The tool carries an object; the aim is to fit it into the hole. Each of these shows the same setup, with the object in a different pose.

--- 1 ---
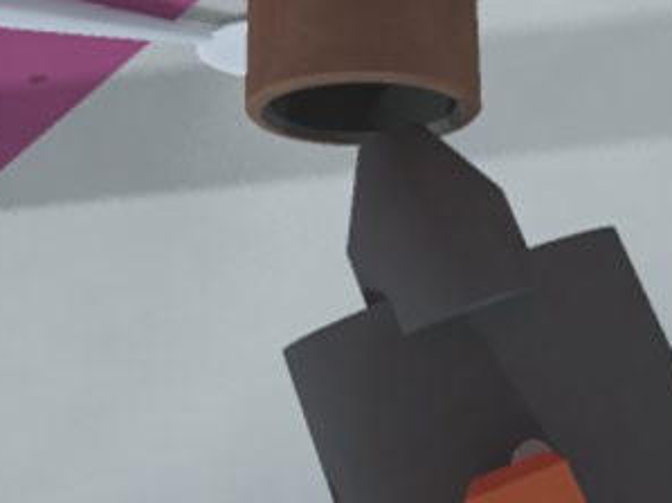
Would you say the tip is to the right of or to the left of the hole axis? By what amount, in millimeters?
right, 2.3 mm
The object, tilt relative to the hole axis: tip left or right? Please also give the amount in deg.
left, 20.1°
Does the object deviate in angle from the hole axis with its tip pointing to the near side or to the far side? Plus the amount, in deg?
far side, 3.5°
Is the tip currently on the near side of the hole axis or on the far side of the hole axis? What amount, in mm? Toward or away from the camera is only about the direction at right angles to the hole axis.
near side, 0.2 mm
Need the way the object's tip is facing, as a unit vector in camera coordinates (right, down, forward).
[-0.34, -0.84, 0.43]

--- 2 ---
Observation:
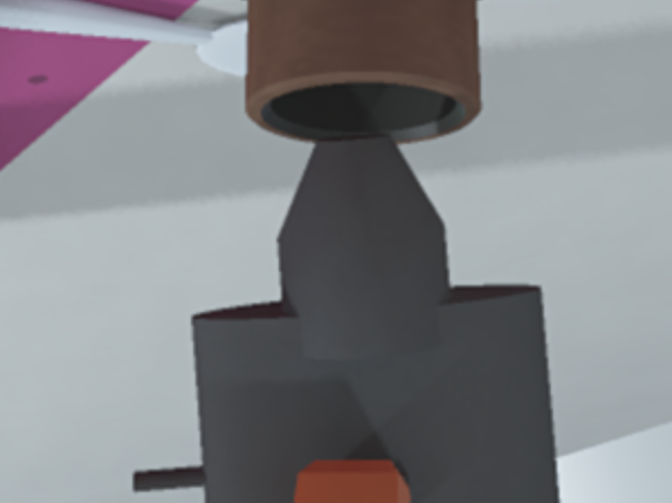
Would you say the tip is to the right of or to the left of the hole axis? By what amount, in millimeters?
left, 0.8 mm
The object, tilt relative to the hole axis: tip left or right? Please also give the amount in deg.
left, 4.3°
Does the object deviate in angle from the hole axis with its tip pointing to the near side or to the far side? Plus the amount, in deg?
near side, 20.2°
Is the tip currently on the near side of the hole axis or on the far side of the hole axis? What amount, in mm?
near side, 2.8 mm
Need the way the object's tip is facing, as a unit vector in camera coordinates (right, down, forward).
[-0.08, -1.00, 0.05]

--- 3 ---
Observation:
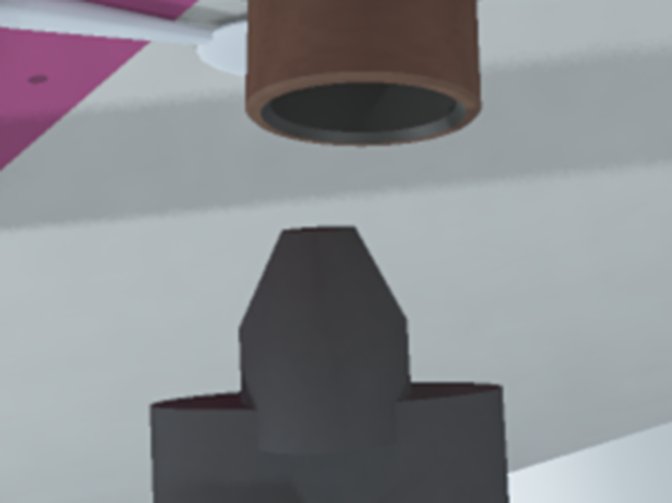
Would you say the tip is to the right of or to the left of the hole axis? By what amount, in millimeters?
left, 3.6 mm
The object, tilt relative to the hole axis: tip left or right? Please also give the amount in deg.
left, 2.8°
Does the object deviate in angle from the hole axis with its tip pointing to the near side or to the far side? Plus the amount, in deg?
near side, 16.8°
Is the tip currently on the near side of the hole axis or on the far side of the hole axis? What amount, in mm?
far side, 0.2 mm
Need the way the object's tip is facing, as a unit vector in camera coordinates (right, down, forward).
[-0.05, -0.99, 0.11]

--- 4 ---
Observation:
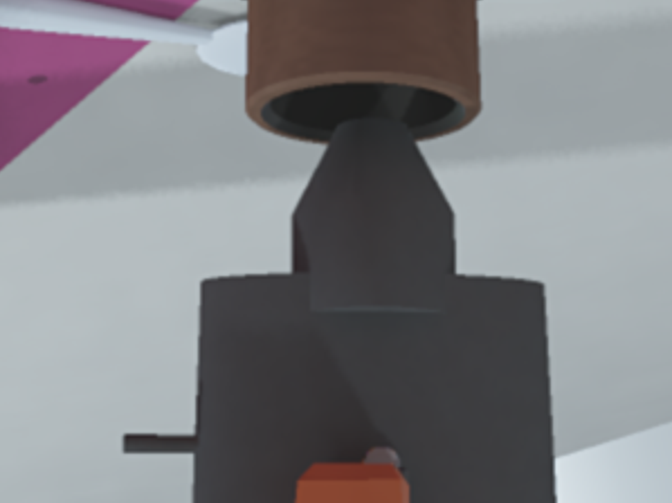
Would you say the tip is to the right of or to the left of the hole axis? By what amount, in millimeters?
right, 0.7 mm
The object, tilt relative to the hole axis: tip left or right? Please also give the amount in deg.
0.0°
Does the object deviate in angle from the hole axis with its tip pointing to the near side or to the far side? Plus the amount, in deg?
0.0°
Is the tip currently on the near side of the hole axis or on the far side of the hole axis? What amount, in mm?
far side, 3.3 mm
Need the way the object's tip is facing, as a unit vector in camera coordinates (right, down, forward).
[0.00, -0.92, 0.39]

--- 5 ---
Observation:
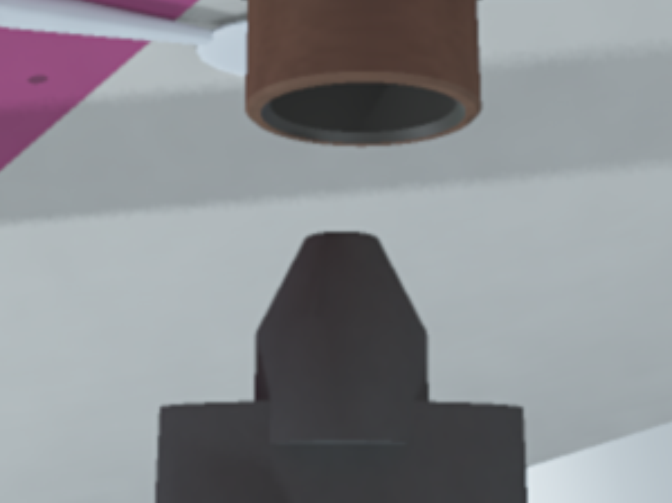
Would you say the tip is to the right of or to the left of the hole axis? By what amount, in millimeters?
left, 1.8 mm
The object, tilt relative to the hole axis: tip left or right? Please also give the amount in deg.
right, 0.1°
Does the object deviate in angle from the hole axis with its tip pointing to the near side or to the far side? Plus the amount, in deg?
far side, 0.5°
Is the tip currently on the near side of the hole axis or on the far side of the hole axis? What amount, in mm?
far side, 1.1 mm
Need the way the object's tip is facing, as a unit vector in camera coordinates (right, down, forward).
[0.00, -0.92, 0.40]
